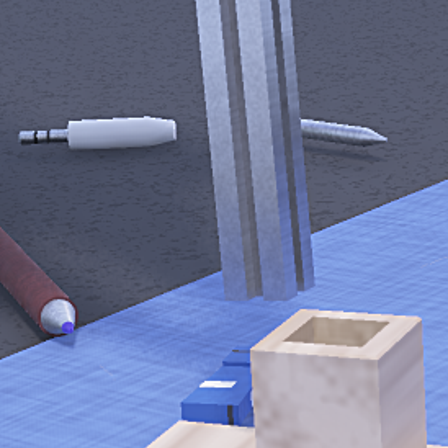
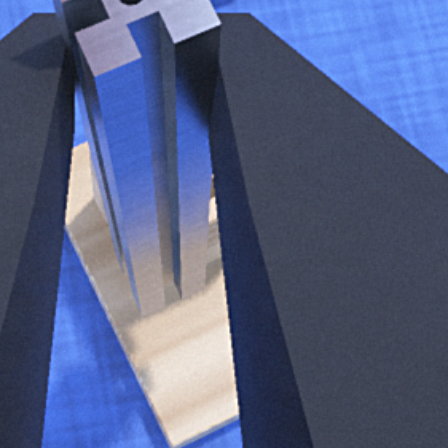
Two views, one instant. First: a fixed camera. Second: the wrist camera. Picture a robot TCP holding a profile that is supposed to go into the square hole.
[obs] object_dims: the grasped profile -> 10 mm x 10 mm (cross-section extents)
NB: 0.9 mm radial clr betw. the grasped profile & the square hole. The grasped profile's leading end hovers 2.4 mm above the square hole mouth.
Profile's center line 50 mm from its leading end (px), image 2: (151, 187)
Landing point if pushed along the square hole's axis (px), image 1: (271, 308)
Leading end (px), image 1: (270, 293)
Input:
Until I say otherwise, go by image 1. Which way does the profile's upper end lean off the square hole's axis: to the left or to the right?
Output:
Left
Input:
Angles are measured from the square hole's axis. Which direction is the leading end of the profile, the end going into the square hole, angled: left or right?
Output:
right
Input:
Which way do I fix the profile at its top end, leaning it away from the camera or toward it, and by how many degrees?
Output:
Toward the camera, 5°
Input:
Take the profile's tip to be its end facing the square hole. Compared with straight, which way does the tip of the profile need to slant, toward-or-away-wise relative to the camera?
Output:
Away from the camera
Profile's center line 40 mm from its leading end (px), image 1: (245, 22)
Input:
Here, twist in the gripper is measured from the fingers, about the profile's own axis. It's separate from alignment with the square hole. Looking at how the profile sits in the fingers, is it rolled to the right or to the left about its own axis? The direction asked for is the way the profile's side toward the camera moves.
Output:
Right
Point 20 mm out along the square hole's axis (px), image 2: (172, 129)
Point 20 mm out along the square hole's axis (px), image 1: (329, 194)
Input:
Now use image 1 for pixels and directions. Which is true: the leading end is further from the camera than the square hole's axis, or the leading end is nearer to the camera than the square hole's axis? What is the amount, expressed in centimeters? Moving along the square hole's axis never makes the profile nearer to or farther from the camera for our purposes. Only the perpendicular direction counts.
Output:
Further, 1.28 cm
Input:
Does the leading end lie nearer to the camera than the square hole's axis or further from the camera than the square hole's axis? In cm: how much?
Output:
Further, 1.28 cm
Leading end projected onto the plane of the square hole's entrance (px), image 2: (159, 276)
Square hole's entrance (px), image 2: (169, 177)
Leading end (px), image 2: (159, 271)
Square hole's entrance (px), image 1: (336, 331)
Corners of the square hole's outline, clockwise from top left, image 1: (282, 341), (312, 316), (390, 321), (362, 347)
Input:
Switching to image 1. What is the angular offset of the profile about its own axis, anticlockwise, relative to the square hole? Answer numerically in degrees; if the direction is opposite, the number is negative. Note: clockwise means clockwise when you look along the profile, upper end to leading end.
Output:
-3
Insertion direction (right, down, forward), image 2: [0.01, 0.42, 0.91]
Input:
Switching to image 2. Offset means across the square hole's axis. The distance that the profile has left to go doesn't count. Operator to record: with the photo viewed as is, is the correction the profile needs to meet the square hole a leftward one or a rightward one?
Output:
Rightward
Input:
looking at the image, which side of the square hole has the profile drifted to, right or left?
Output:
left
